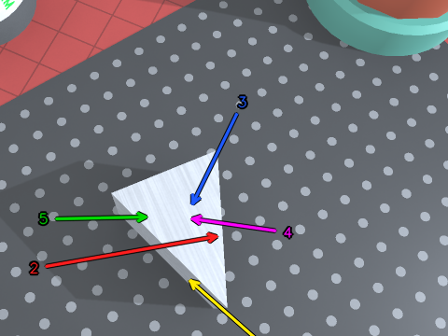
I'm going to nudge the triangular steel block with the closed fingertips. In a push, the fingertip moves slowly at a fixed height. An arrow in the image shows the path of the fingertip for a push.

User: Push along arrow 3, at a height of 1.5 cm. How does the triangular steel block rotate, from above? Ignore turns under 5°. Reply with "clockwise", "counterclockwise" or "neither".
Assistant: neither
